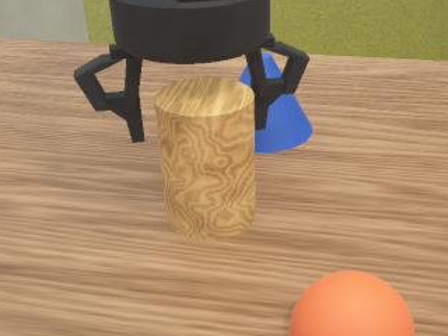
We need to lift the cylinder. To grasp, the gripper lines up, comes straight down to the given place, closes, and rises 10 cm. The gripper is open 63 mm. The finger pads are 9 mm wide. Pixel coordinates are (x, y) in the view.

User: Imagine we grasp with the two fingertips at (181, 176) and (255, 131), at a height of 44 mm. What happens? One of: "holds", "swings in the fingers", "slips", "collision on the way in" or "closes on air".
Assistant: holds
